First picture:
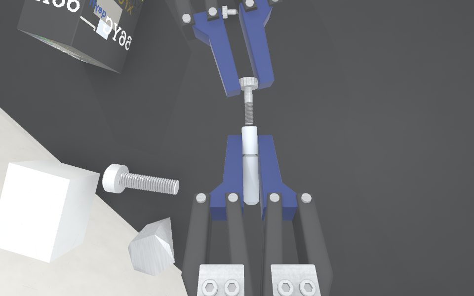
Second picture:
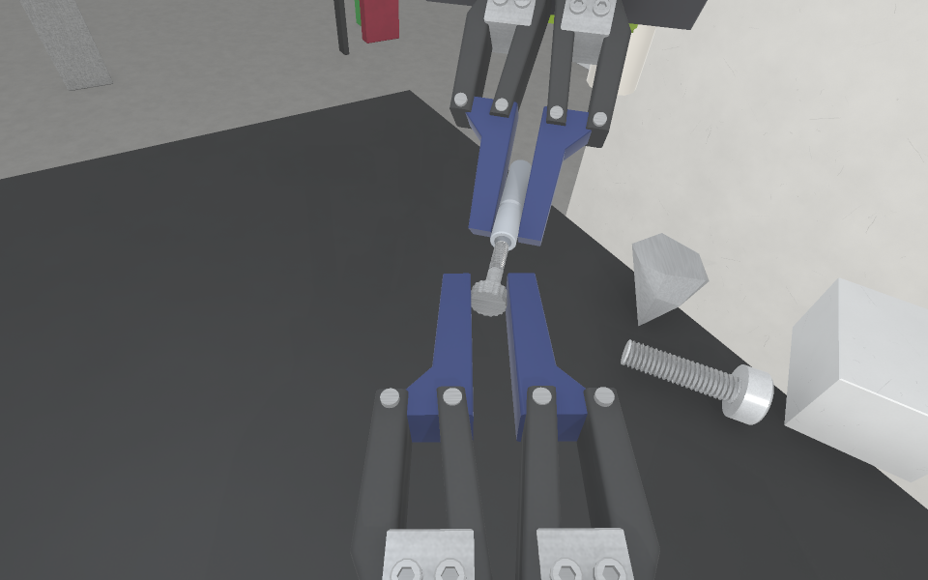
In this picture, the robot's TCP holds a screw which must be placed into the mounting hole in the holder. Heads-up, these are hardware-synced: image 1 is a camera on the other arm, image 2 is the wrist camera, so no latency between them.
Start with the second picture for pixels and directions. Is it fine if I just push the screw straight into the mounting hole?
Yes. It's lined up and straight, so guide it straight in.
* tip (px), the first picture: (249, 124)
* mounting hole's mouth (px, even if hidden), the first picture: (249, 126)
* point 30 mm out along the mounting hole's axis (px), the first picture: (247, 77)
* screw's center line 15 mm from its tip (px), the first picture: (248, 99)
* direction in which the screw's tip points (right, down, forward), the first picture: [0.03, 1.00, -0.04]
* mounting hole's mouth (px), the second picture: (502, 242)
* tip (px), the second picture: (502, 245)
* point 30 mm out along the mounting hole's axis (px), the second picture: (486, 307)
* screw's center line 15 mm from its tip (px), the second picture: (494, 276)
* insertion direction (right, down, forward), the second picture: [0.22, -0.74, 0.64]
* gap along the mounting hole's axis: 1.6 mm
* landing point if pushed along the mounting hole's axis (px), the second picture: (502, 242)
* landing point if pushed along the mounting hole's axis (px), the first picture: (249, 126)
